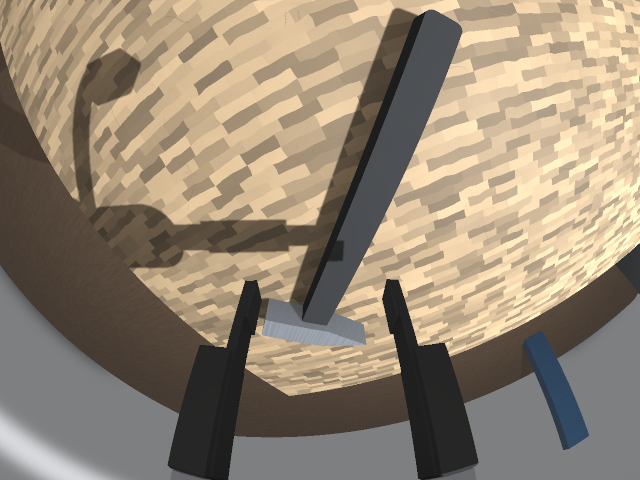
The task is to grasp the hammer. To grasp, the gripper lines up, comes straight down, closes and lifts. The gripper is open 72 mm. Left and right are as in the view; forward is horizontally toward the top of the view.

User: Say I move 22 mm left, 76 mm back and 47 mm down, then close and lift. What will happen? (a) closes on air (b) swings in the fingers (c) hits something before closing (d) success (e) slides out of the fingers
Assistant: d

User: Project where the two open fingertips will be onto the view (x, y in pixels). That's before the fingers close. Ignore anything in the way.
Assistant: (258, 309) and (336, 310)
